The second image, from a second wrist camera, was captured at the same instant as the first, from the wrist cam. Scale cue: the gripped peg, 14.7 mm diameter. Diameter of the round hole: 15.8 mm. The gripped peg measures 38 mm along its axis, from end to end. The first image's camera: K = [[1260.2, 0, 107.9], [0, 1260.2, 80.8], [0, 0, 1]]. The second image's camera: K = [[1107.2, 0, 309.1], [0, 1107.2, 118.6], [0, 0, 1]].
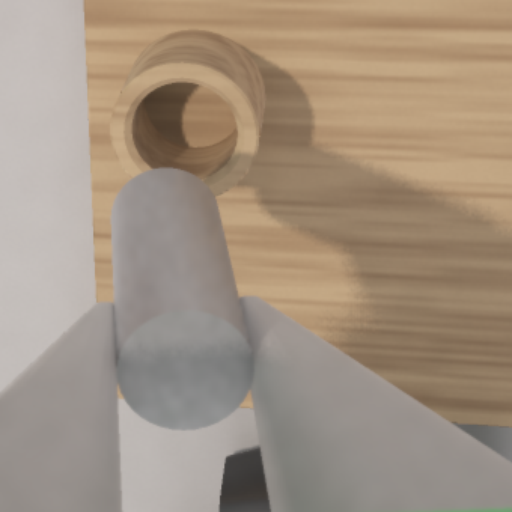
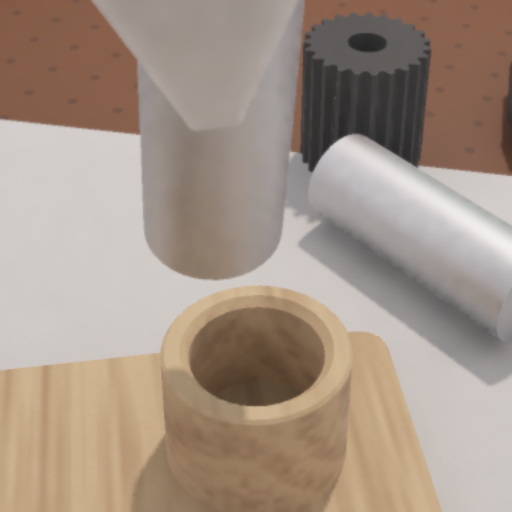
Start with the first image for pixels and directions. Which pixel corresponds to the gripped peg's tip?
[165, 217]
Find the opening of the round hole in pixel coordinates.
[183, 134]
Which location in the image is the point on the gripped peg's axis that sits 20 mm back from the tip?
[174, 288]
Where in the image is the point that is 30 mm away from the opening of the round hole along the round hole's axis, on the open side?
[155, 226]
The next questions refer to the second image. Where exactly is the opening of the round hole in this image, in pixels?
[257, 347]
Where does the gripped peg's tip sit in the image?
[213, 225]
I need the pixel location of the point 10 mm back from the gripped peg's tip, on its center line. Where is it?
[215, 159]
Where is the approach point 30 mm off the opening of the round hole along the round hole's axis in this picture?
[257, 132]
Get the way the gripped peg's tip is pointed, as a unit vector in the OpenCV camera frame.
[-0.08, 0.72, 0.69]
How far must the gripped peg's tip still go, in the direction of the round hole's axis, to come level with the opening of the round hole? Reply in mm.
18 mm
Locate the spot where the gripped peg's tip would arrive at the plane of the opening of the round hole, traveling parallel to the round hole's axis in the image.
[216, 349]
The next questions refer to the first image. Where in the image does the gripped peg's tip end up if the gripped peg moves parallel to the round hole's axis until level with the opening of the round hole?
[181, 163]
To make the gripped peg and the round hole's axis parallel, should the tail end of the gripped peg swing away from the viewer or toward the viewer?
Away
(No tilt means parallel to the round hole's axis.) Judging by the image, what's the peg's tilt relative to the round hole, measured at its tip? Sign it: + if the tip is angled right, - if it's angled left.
-10°
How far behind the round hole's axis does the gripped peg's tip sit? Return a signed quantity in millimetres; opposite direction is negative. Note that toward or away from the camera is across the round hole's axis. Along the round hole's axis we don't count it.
+5
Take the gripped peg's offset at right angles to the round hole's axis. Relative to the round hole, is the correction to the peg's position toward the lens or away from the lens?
Toward the lens
